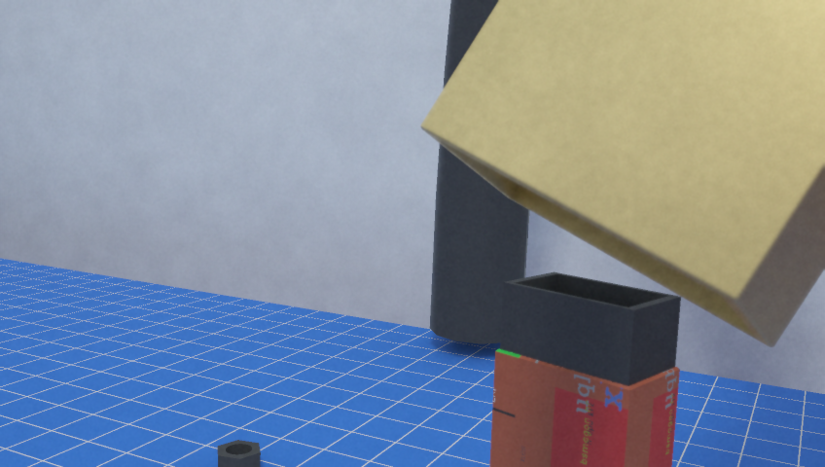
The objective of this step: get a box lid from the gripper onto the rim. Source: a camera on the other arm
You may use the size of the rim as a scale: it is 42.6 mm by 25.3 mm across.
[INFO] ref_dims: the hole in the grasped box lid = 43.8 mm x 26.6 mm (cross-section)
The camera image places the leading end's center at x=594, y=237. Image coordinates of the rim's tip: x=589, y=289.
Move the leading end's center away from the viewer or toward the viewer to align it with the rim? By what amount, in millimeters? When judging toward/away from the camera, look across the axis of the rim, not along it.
119.7 mm away
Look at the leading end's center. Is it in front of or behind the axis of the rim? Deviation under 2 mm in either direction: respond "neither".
in front
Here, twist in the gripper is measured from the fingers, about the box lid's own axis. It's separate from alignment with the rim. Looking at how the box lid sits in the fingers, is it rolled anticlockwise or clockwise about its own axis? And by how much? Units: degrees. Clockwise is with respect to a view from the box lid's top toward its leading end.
23° anticlockwise
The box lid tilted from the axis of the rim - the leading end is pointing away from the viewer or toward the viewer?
toward
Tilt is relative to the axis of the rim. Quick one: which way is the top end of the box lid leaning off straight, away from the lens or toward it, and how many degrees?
Away from the lens, 13°
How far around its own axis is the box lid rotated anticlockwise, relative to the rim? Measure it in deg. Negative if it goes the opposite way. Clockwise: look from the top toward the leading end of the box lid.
7
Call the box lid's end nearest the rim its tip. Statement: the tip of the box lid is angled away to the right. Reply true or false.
false
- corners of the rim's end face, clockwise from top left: x=503, y=282, x=553, y=272, x=681, y=296, x=634, y=310
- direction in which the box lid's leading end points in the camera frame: [-0.53, 0.85, 0.03]
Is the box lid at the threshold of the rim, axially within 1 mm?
no
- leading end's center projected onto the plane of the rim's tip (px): x=579, y=460
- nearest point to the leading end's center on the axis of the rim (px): x=597, y=176
